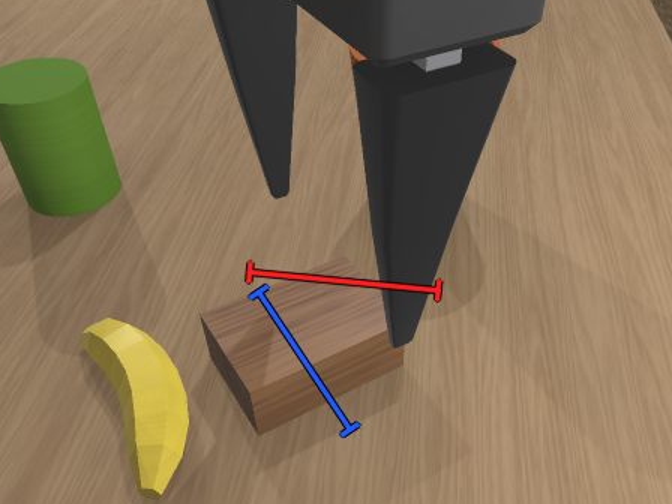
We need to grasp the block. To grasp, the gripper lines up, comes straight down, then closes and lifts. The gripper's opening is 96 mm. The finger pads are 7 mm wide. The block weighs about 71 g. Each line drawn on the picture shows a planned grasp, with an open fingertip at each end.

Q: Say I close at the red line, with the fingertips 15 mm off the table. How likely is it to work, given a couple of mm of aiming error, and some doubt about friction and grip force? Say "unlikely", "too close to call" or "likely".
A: unlikely
